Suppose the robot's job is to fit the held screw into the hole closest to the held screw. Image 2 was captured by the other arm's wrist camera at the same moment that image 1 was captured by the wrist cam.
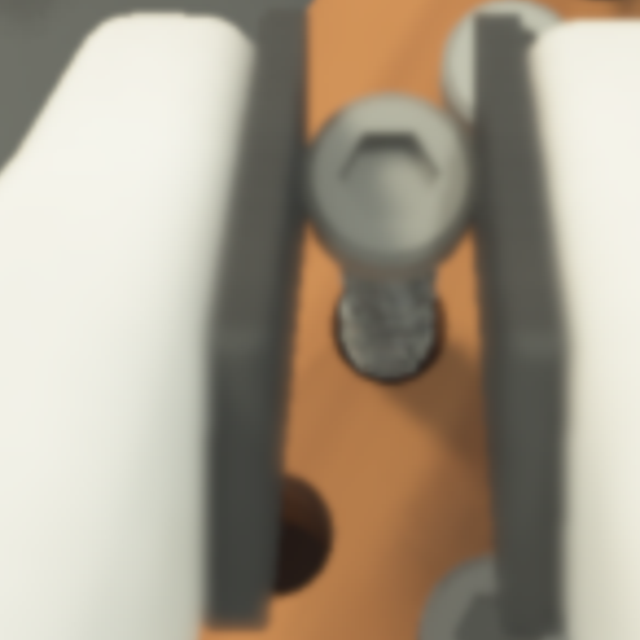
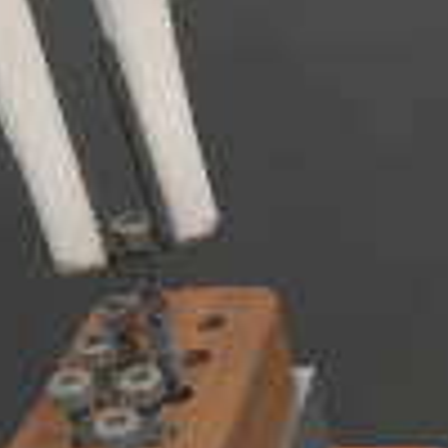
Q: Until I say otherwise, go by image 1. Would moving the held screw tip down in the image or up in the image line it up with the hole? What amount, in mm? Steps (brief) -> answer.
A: Tip at (388, 335), hole at (389, 325)
Gap along the axis ≈ 1.4 mm
Pushed straight in, it lands at (387, 340)
Its miss has a component of 15.5 px down in the image
Scale that way ≈ 22.28 px/mm
Offset = 15.5 / 22.28 = 0.7 mm
Final answer: 0.7 mm up
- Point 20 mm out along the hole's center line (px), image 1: (402, 222)
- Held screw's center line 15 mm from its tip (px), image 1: (388, 260)
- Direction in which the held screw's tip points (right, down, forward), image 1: [0.00, 0.43, 0.90]
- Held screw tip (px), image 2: (174, 386)
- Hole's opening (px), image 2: (176, 395)
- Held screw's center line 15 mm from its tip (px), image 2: (152, 302)
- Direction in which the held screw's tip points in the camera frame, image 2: [0.10, 0.85, 0.51]
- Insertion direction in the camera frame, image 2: [0.12, 0.85, 0.52]
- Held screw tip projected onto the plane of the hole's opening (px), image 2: (176, 393)
